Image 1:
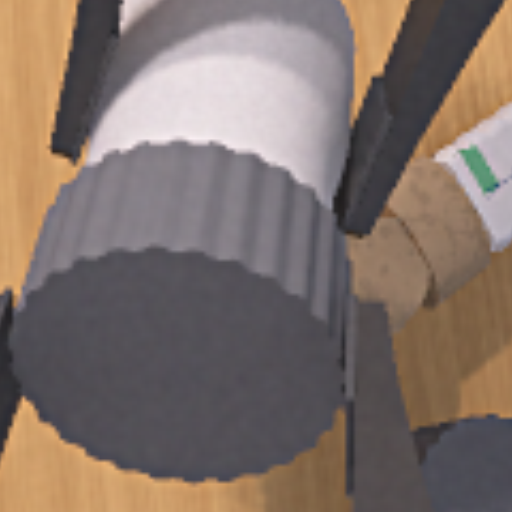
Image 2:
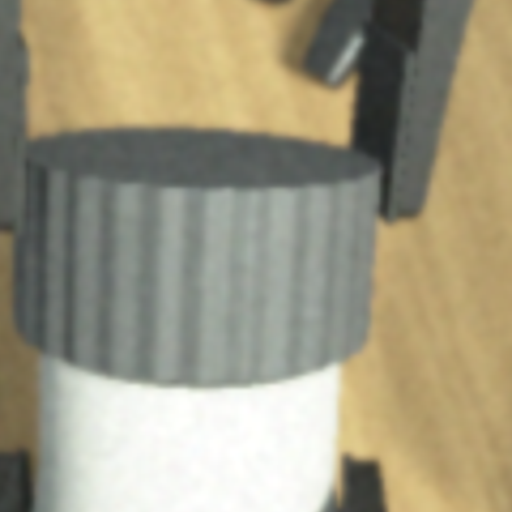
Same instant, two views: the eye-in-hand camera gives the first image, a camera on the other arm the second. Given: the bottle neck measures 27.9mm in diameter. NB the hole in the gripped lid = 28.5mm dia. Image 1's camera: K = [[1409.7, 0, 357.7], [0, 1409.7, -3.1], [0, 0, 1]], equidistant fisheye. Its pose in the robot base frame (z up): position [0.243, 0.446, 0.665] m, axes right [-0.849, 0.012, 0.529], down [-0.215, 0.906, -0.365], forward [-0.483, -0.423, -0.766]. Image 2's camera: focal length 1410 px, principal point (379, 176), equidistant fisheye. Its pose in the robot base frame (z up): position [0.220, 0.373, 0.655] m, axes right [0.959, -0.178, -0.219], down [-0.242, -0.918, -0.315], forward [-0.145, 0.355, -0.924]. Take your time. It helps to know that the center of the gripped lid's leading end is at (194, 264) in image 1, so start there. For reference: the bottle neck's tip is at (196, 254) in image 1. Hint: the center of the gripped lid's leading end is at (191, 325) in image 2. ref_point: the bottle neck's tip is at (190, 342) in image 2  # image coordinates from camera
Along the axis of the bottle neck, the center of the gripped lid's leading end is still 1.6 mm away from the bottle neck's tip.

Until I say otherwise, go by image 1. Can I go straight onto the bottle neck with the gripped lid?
Yes. It's lined up and straight, so guide it straight on.
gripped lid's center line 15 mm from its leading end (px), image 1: (176, 367)
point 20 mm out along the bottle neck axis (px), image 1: (173, 392)
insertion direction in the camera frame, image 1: [0.02, -0.51, 0.86]
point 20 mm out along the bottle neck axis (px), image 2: (198, 128)
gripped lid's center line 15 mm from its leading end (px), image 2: (197, 165)
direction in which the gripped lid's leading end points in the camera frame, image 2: [-0.07, 0.98, 0.17]
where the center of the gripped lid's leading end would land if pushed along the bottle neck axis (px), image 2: (190, 342)
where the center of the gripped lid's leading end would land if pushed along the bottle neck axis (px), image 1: (196, 254)
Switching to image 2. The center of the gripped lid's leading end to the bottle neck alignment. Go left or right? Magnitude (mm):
0.0 mm
